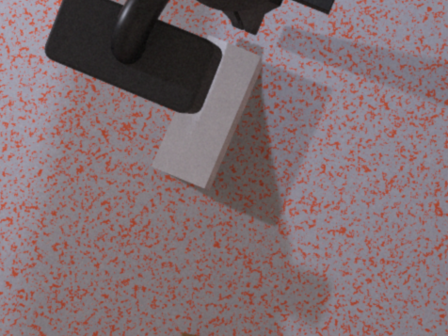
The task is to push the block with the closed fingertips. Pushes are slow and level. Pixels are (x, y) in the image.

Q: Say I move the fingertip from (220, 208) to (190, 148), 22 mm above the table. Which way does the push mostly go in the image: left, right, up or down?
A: up

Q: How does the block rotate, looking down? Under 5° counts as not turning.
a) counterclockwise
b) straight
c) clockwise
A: c
